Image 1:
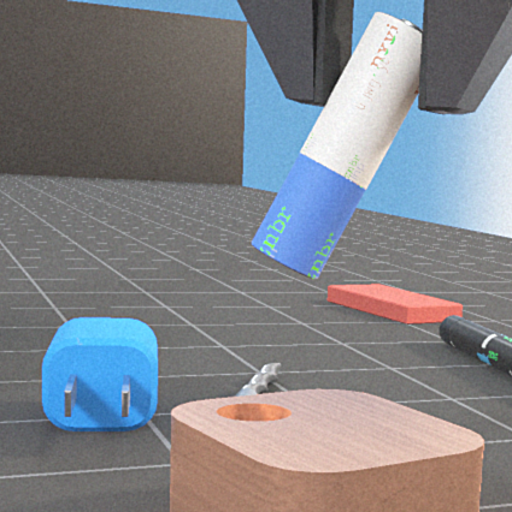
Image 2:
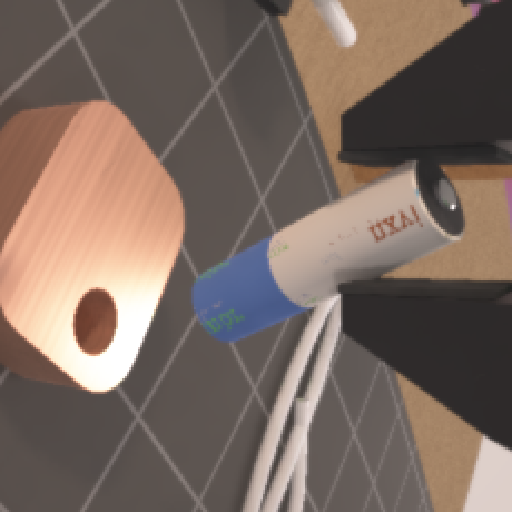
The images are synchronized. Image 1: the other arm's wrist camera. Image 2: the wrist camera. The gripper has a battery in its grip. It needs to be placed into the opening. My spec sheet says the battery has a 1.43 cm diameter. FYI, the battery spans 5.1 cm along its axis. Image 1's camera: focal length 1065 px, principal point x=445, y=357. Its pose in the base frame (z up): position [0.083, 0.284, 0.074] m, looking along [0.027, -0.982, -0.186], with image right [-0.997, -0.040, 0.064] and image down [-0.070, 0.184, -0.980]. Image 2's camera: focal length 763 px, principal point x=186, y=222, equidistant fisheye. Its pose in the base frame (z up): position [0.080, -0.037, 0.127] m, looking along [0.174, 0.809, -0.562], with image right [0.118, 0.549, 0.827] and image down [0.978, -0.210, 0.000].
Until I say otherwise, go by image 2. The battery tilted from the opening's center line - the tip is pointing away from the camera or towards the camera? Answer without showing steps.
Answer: Away
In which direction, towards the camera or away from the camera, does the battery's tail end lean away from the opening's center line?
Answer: Towards
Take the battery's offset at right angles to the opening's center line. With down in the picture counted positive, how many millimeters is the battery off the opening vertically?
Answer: -5.2 mm
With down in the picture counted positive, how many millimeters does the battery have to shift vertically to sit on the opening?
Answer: 5.2 mm
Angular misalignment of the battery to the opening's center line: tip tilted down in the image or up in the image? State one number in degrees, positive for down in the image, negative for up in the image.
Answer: +21
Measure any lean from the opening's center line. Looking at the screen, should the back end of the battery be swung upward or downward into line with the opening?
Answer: downward
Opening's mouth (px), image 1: x=254, y=412
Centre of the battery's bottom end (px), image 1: x=283, y=262
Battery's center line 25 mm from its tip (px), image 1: x=345, y=148
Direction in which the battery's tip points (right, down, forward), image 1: [-0.49, 0.87, 0.09]
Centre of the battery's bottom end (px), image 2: x=219, y=306
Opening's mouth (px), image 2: x=96, y=322
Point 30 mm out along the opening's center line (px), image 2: x=216, y=334
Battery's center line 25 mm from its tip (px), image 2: x=319, y=258
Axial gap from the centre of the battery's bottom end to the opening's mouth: 30.6 mm
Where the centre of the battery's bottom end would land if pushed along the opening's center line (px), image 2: x=96, y=297
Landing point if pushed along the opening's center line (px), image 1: x=278, y=415
